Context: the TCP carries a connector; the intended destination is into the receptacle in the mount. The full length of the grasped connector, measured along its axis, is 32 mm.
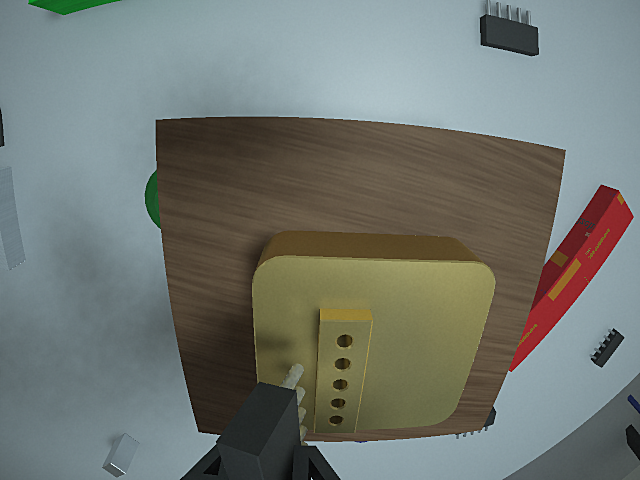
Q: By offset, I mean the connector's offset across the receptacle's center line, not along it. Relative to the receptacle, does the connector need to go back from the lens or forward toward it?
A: Forward toward the lens, 3.2 mm.
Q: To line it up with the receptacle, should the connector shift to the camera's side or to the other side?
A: the camera's side
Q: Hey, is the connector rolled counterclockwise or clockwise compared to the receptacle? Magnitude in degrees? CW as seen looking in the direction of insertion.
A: 4° counterclockwise
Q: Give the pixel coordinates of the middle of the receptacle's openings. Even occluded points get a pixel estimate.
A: (340, 385)
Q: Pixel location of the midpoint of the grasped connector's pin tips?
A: (301, 410)
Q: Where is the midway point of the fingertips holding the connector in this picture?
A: (270, 455)
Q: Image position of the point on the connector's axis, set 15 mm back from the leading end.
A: (280, 449)
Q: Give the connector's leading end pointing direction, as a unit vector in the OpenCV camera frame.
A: [0.30, -0.30, 0.90]
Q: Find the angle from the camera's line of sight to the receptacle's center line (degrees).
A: 43
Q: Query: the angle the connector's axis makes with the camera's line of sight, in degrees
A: 50
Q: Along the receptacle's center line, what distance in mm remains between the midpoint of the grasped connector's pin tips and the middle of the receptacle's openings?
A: 6.8 mm
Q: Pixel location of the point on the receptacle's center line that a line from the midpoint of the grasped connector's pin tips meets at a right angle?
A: (341, 402)
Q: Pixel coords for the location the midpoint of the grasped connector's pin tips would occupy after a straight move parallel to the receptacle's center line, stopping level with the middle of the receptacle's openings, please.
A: (301, 394)
